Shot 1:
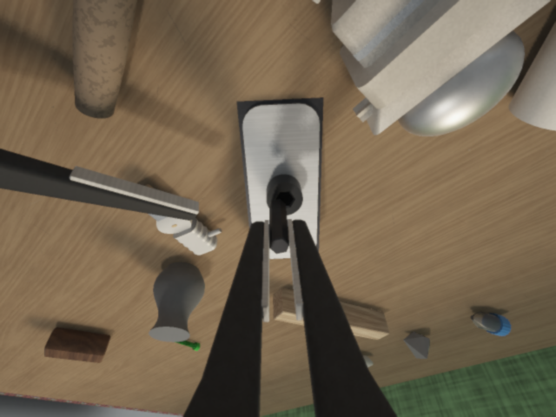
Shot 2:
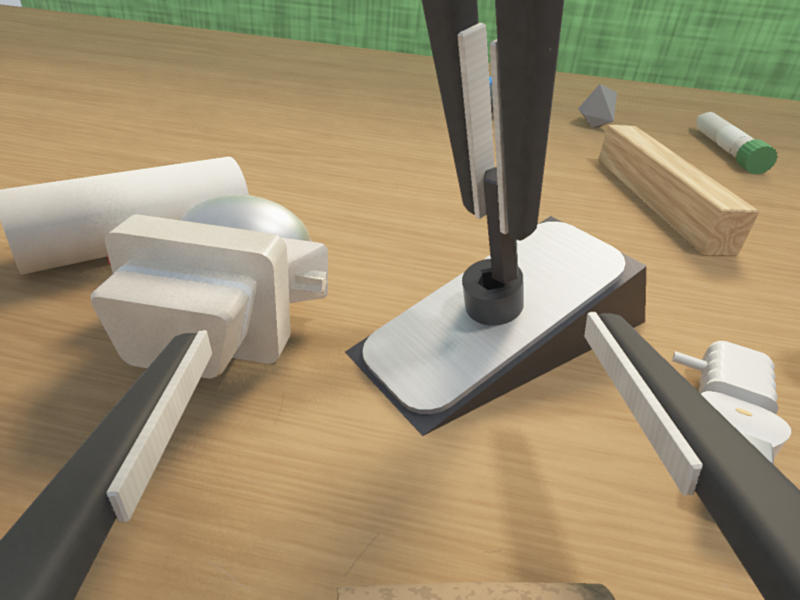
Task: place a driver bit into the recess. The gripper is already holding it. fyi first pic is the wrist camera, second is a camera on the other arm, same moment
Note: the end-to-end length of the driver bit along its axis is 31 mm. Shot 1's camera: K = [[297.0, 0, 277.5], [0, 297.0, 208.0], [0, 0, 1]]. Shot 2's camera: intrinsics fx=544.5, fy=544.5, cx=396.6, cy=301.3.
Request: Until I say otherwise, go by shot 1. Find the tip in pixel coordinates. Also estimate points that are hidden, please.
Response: (277, 205)

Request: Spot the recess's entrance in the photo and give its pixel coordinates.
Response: (284, 199)

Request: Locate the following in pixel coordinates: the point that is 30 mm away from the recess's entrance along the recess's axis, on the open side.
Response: (288, 236)

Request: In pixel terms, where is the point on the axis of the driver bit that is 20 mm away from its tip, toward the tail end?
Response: (278, 229)

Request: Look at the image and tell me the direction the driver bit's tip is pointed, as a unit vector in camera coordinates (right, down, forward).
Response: [-0.02, -0.46, 0.89]

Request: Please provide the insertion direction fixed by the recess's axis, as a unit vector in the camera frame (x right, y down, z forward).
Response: [-0.02, -0.47, 0.88]

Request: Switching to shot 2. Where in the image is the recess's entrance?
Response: (492, 278)

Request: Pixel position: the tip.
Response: (505, 274)

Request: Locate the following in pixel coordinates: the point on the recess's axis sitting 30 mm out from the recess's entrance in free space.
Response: (485, 184)

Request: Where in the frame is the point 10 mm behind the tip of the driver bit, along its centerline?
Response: (503, 246)

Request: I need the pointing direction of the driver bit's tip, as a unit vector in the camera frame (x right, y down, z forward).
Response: [0.19, 0.69, 0.70]

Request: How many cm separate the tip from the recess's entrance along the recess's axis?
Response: 0.23 cm

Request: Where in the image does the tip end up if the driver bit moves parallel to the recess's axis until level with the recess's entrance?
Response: (505, 280)

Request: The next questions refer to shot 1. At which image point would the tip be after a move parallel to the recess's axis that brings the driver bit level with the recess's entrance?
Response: (277, 203)

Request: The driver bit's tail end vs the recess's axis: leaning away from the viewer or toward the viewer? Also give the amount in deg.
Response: toward, 1°

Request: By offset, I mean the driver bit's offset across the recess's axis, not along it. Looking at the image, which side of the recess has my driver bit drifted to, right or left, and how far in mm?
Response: Left, 3.4 mm

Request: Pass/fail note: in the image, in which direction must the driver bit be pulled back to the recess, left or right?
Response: Right

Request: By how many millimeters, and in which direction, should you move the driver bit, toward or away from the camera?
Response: 1.6 mm toward the camera

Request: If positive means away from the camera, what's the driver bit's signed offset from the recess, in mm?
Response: +1.6 mm

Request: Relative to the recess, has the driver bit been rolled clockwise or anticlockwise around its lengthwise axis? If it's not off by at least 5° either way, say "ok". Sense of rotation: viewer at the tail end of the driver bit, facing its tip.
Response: anticlockwise

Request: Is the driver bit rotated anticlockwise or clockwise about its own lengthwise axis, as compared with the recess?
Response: anticlockwise

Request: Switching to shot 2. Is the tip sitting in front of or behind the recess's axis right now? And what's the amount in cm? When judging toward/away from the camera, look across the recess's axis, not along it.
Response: in front, 0.14 cm

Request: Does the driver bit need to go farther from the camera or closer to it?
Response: Farther from the camera, by 1.4 mm.

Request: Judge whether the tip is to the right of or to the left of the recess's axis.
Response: right

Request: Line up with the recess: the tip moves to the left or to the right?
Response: left
